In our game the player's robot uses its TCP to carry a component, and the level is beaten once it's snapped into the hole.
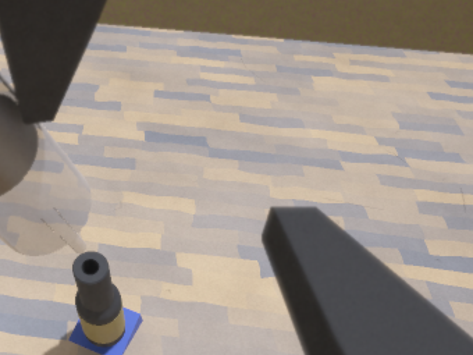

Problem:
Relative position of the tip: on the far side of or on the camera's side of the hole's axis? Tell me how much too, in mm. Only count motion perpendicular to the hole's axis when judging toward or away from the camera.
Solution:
camera's side, 1.6 mm

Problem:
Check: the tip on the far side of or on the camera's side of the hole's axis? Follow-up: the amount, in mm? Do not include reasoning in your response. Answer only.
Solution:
camera's side, 1.6 mm

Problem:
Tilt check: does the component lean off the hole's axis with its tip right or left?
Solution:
right

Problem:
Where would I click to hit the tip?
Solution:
x=80, y=247

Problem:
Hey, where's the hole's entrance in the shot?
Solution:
x=90, y=267

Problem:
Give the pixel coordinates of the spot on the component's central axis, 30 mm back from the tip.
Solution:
x=27, y=191

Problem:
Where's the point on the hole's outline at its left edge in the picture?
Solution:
x=81, y=268

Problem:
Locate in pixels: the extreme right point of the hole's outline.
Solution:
x=99, y=265

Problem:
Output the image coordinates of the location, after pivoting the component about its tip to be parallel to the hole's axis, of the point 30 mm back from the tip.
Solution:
x=65, y=184

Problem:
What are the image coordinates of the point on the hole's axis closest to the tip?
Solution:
x=84, y=240

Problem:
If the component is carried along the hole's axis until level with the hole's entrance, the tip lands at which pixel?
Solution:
x=86, y=273
